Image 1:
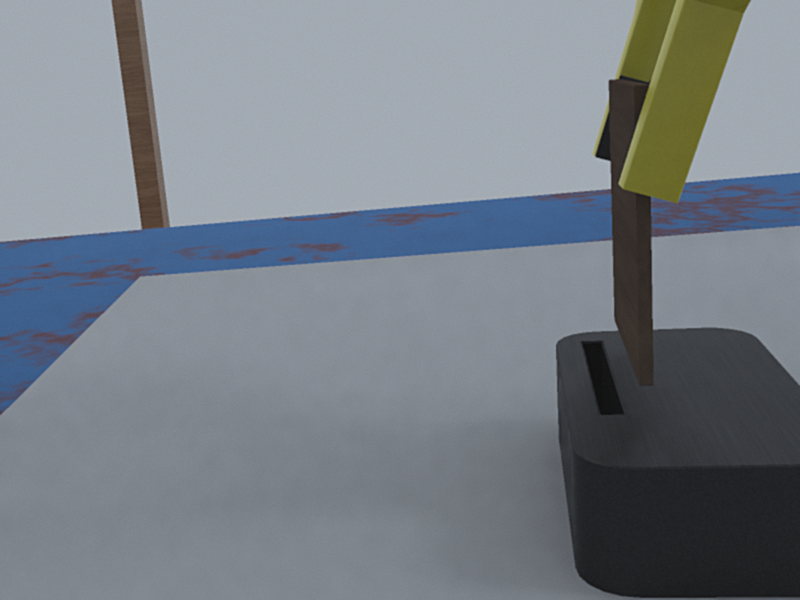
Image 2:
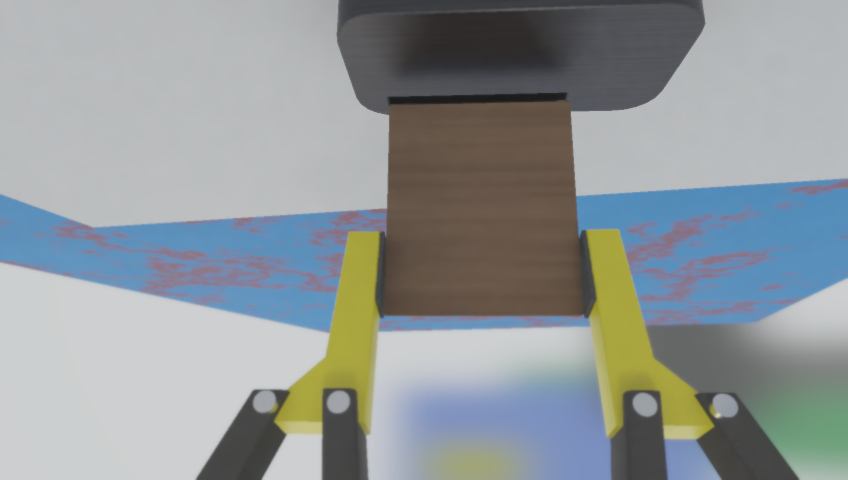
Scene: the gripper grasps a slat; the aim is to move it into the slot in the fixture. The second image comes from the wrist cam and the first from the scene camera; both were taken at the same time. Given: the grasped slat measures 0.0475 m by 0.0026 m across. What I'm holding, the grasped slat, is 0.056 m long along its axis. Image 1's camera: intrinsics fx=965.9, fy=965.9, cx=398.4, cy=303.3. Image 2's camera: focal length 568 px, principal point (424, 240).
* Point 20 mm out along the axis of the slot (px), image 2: (478, 166)
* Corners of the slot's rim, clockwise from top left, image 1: (582, 341), (601, 341), (624, 413), (600, 414)
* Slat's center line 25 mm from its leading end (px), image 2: (480, 194)
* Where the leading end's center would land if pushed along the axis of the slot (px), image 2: (478, 87)
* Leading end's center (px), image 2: (478, 105)
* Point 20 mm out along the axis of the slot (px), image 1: (599, 283)
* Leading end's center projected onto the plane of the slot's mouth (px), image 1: (632, 372)
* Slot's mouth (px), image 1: (601, 373)

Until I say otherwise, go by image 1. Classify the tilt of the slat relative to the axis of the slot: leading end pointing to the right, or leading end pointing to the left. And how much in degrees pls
0.5° right
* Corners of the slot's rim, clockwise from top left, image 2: (388, 97), (567, 93), (564, 101), (389, 105)
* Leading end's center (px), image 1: (631, 349)
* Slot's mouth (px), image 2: (476, 99)
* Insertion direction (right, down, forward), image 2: [0.01, -0.97, 0.26]

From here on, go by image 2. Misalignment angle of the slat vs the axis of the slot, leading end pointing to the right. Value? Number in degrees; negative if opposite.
0.0
